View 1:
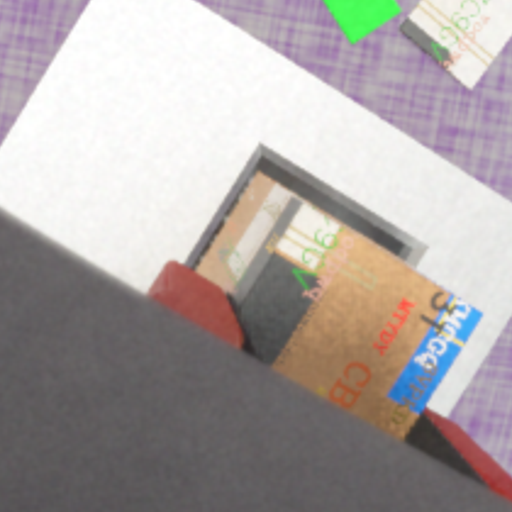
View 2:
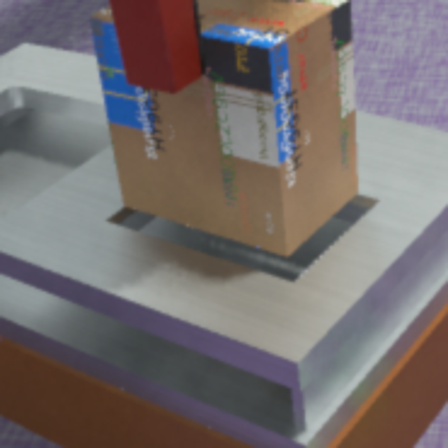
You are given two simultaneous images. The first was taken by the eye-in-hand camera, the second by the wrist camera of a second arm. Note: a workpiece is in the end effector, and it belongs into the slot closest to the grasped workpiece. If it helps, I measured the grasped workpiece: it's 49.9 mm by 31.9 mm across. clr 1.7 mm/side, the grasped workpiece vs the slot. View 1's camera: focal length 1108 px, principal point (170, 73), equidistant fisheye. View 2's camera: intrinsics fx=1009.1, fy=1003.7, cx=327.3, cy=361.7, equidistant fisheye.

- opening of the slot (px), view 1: (266, 322)
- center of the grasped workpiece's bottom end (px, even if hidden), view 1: (258, 326)
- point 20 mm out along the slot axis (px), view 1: (281, 347)
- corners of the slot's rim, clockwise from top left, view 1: (262, 155), (415, 250), (268, 478), (113, 391)
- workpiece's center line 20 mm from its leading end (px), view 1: (272, 352)
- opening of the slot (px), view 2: (241, 209)
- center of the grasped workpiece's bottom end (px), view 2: (239, 199)
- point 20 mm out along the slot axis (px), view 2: (233, 139)
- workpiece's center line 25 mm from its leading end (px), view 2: (229, 111)
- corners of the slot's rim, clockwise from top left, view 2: (115, 219), (200, 156), (369, 201), (291, 275)
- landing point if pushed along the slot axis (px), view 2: (240, 206)
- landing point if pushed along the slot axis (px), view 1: (257, 324)

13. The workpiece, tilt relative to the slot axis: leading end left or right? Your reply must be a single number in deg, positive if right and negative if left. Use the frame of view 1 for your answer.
0

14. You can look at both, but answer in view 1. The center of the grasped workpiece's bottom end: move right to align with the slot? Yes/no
yes
